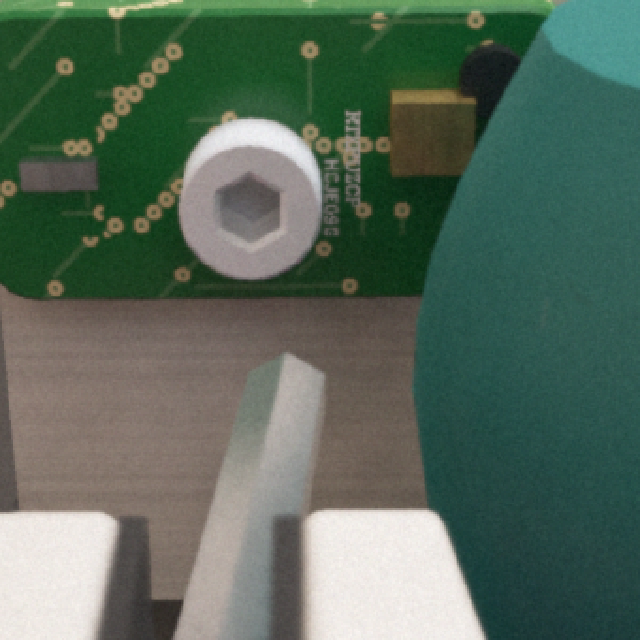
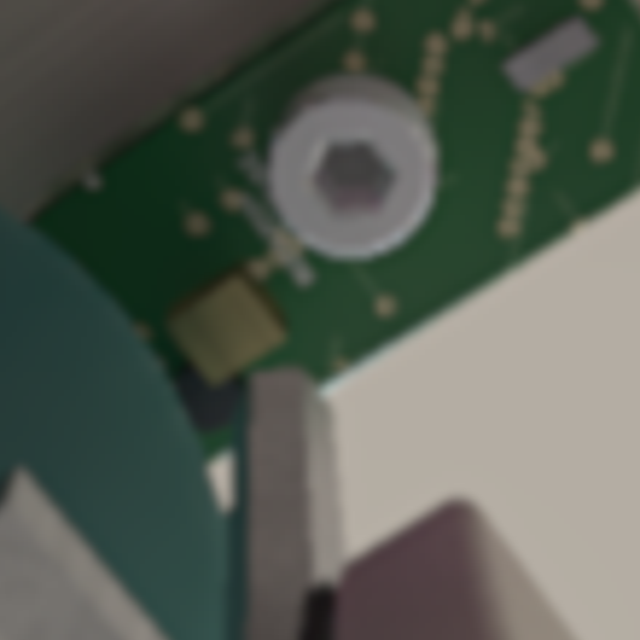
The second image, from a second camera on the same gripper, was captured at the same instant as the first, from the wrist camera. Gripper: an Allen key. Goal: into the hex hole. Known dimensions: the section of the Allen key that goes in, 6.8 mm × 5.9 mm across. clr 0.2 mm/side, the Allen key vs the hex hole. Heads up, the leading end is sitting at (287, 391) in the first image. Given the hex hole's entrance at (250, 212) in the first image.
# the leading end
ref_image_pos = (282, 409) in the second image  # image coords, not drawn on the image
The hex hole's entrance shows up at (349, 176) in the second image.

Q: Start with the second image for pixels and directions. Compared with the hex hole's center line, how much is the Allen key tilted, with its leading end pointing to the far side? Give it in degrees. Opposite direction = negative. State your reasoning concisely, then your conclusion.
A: Leading end at (282, 409)
30 mm back along its center line: (287, 595)
If it were straight, that would be at (247, 610)
The difference has a component of 20.1 px to the near side
At about 16.36 px/mm, that's 20.1 / 16.36 = 1.2 mm
Its tail end leans asin(1.2 / 30) = 2° that way, so its leading end points to the far side
Answer: 2

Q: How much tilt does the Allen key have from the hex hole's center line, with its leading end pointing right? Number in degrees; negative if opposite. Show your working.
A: Leading end at (282, 409)
30 mm back along its center line: (287, 595)
If it were straight, that would be at (247, 610)
The difference has a component of 37.3 px right
At about 18.36 px/mm, that's 37.3 / 18.36 = 2.0 mm
Its tail end leans asin(2.0 / 30) = 4° that way, so its leading end points left
Answer: -4

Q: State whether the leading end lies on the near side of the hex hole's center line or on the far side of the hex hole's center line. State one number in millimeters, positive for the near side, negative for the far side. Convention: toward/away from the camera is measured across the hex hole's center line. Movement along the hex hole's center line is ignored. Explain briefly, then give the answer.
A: The second image: leading end at (282, 409), hex hole at (349, 176)
The first image: leading end at (287, 391), hex hole at (250, 212)
Let g be the gap along the axis, d the offset away from the second image's camera, and s the offset to the right in the second image
s ≈ -2.3 mm
In the second image it looks 16.2 mm out along the axis: 0.26 g + 0.97 d + 0.02 s = 16.2
In the first image it looks 13.5 mm out along the axis: 0.3 g - 0.75 d - 0.59 s = 13.5
Solving: g = 49.3 mm, d = 3.5 mm
Answer: -3.5
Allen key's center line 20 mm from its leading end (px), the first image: (263, 499)
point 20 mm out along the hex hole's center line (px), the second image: (341, 240)
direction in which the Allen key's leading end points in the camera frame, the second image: [-0.06, -0.46, 0.88]
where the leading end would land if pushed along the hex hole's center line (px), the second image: (318, 210)
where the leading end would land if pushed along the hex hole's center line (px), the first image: (290, 203)

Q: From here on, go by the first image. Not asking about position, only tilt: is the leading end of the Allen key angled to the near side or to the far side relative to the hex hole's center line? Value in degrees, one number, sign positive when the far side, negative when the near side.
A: 1
